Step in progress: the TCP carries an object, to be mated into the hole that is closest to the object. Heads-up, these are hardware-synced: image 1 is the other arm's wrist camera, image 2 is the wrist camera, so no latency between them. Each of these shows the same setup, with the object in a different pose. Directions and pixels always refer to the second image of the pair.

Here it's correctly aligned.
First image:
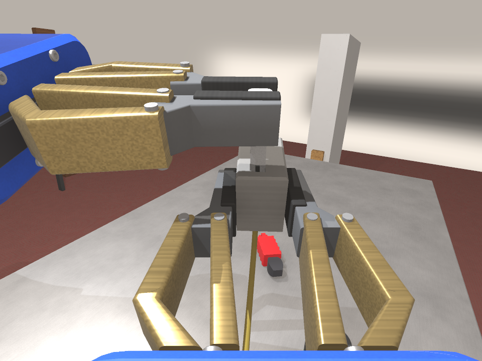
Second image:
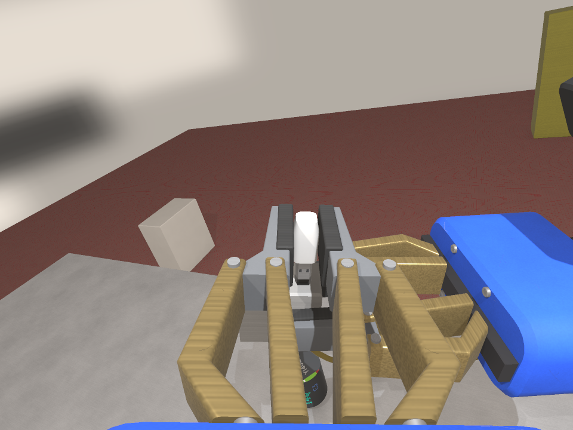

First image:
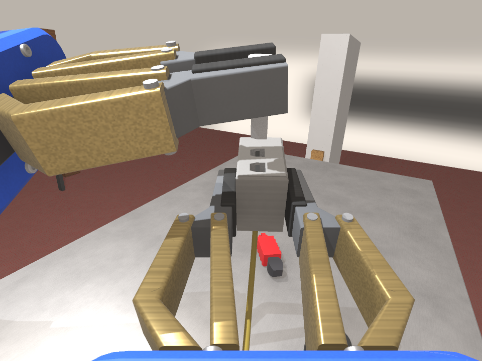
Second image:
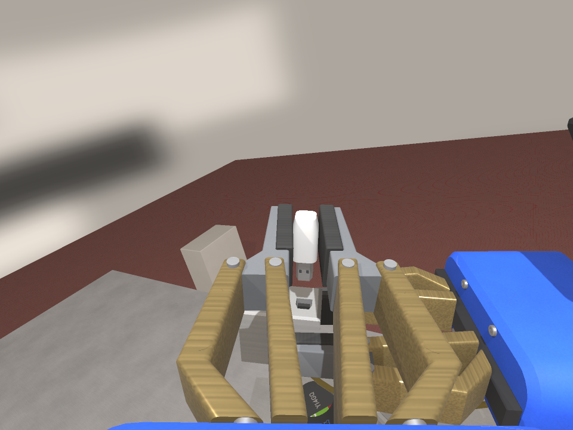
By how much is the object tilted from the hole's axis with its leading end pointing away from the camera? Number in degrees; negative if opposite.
0

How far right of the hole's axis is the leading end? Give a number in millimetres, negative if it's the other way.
0

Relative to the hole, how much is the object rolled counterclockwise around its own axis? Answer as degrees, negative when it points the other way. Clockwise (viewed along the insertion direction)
0

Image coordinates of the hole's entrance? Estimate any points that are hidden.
(303, 303)

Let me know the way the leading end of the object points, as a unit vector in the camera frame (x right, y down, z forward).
[0.00, 0.90, 0.44]

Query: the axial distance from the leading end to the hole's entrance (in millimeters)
17 mm
